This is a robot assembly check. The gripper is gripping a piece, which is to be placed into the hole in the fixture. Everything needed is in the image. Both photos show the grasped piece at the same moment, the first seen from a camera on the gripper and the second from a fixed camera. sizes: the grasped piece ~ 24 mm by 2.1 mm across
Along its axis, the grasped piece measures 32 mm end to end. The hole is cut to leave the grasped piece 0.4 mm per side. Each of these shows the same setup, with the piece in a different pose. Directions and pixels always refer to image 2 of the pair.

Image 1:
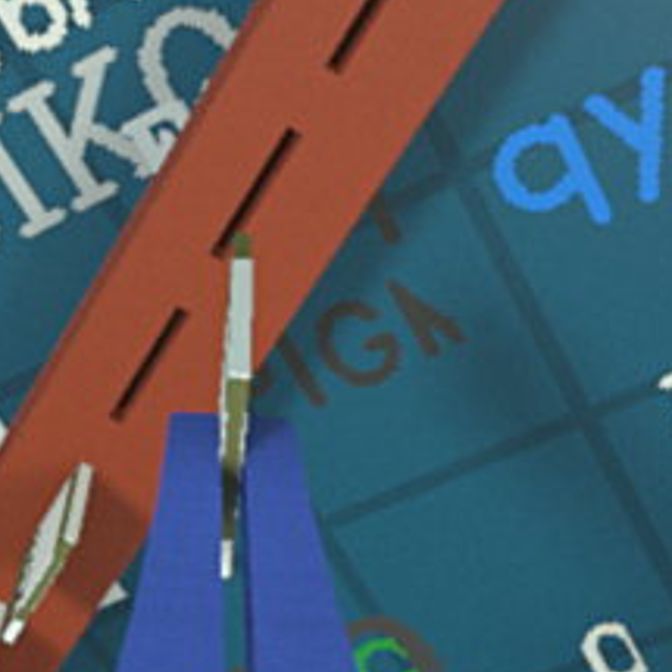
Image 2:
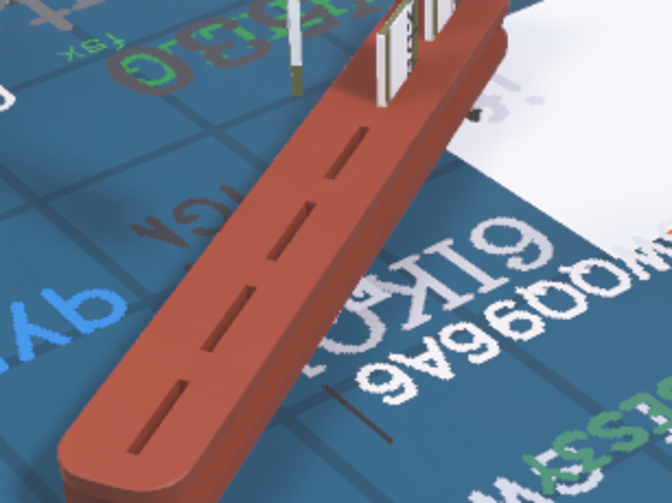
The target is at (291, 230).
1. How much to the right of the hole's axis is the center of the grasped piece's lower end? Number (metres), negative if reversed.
+0.0023
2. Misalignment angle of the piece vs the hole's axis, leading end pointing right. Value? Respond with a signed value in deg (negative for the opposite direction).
0
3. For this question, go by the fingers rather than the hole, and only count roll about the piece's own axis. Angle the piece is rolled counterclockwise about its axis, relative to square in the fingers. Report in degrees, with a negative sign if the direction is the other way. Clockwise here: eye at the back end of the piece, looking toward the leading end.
0
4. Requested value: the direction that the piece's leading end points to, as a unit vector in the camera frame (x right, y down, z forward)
[0.06, 0.73, 0.69]
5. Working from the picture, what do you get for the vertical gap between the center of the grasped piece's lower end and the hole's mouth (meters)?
0.0416 m

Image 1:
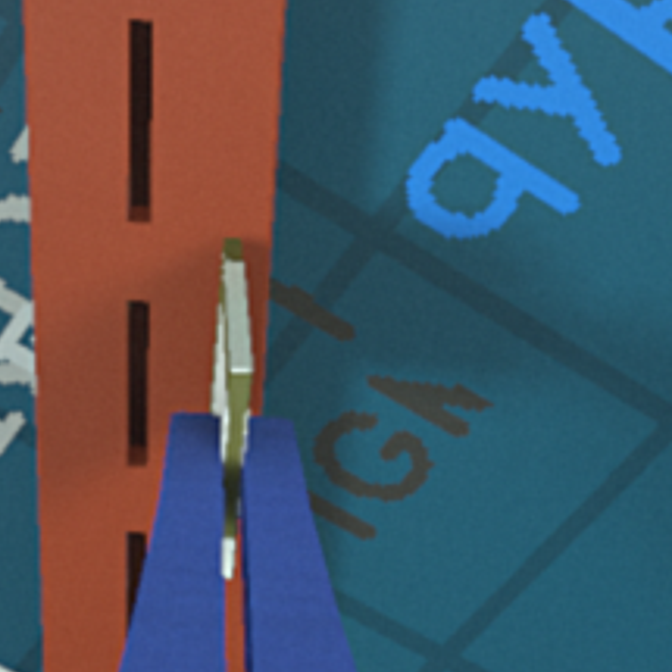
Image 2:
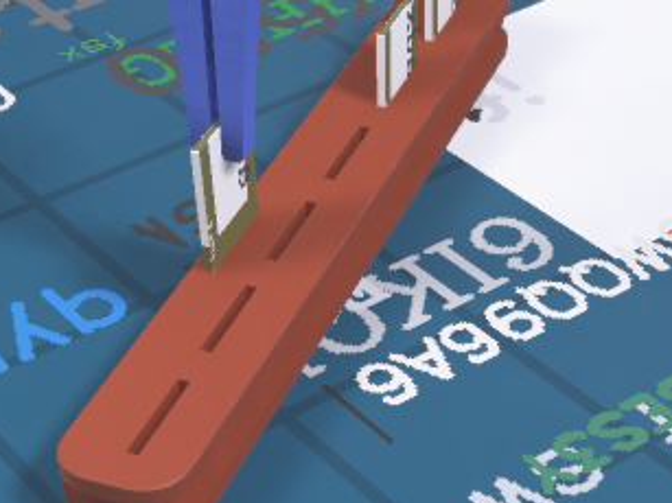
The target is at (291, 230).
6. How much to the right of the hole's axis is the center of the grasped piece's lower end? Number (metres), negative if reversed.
-0.0137
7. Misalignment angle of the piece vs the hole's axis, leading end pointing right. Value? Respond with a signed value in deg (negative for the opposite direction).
+1
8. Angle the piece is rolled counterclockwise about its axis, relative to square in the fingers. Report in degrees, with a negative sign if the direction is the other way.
0
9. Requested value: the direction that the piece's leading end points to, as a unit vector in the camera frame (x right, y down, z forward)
[0.08, 0.70, 0.71]
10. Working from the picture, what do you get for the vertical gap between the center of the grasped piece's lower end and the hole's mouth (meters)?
0.0007 m

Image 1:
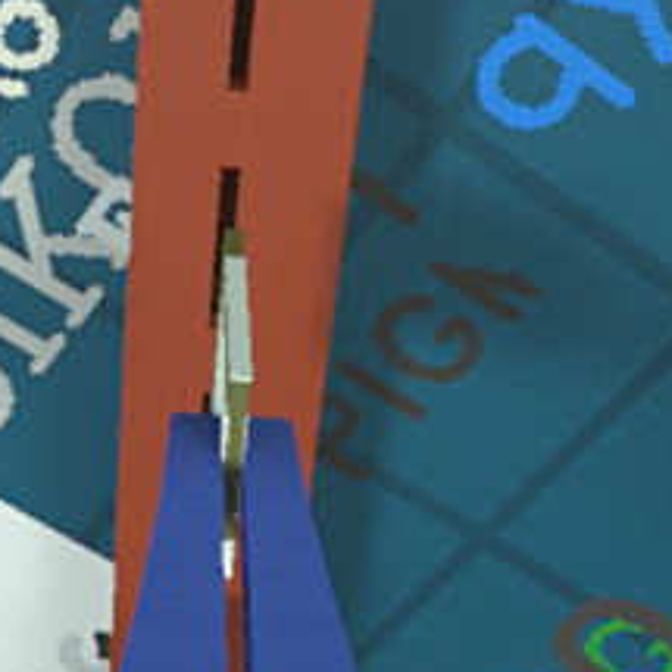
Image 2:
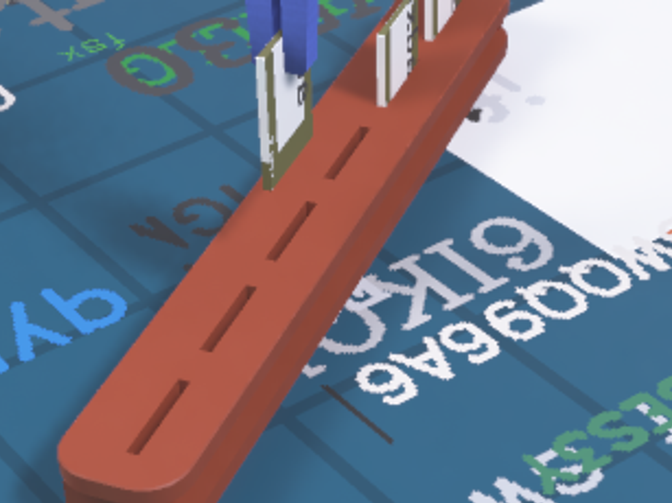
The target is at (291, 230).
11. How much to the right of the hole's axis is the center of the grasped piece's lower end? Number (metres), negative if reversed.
0.0000
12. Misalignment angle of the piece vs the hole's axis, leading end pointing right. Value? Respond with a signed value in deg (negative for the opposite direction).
0
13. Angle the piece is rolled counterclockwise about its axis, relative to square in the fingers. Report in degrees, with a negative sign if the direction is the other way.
0
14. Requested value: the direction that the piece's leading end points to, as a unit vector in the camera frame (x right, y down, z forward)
[0.06, 0.73, 0.69]
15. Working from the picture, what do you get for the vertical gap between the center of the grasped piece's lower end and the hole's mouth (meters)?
0.0180 m

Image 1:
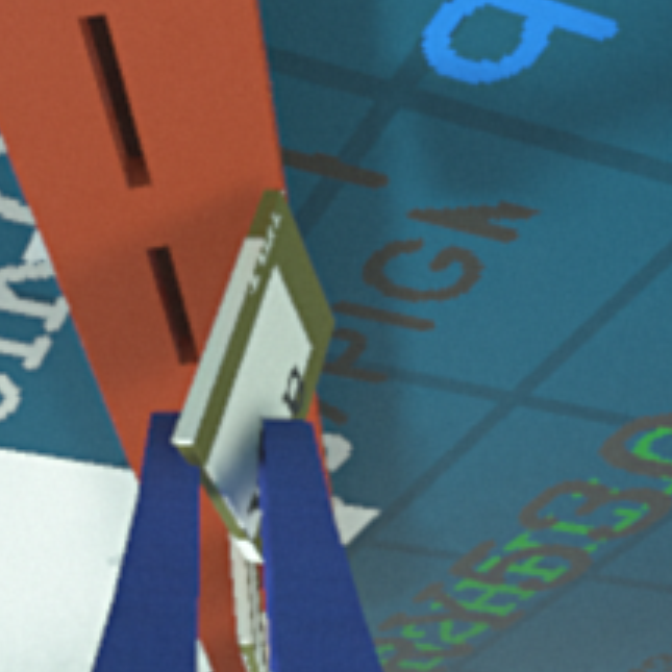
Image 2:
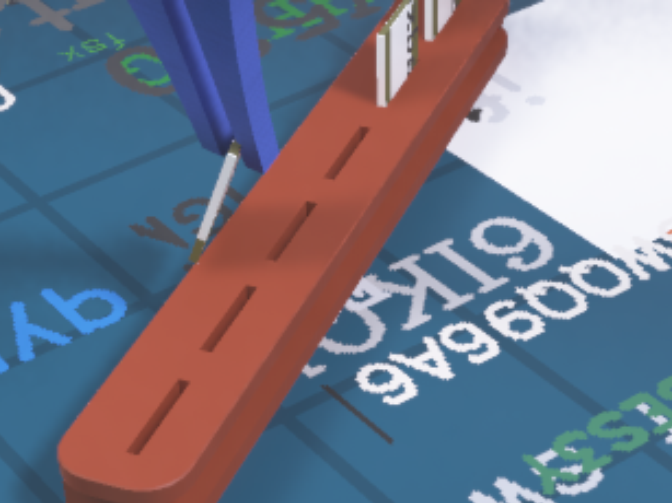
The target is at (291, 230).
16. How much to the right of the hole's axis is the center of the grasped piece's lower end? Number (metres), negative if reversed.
-0.0194
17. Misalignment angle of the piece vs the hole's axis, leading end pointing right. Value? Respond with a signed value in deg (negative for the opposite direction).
-19
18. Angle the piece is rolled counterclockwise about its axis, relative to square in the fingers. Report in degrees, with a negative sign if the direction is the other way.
+23
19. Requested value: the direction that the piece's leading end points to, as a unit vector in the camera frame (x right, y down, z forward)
[-0.28, 0.59, 0.75]
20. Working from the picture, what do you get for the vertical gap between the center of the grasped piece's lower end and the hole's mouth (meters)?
0.0032 m

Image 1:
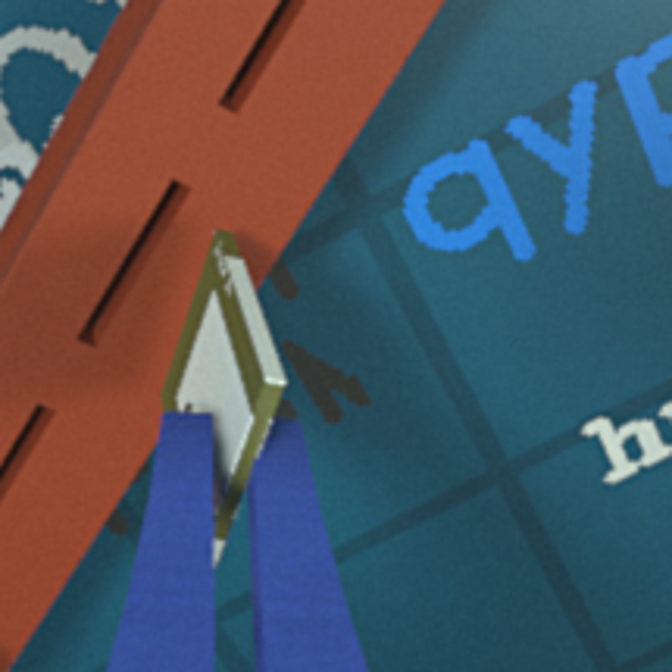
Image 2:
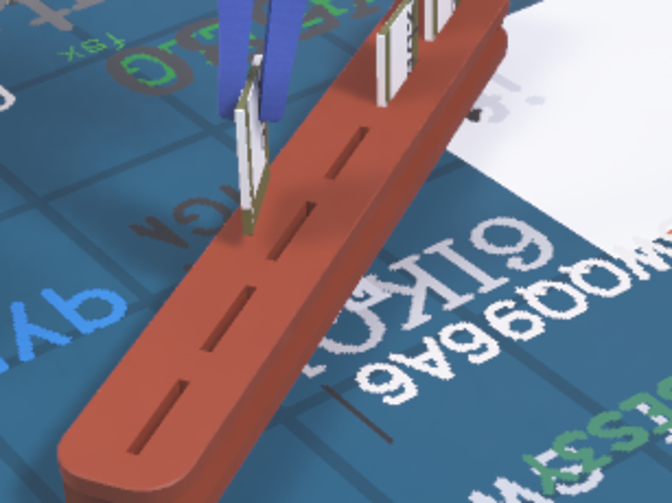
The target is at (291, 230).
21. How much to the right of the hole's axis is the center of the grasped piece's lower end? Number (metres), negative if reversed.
-0.0076
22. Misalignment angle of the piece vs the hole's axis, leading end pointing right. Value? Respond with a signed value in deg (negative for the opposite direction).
0
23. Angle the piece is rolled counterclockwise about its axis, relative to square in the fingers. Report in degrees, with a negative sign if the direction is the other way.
-13
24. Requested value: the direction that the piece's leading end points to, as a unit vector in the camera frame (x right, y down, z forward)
[0.06, 0.73, 0.69]
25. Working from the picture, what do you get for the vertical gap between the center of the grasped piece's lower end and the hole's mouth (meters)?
0.0041 m
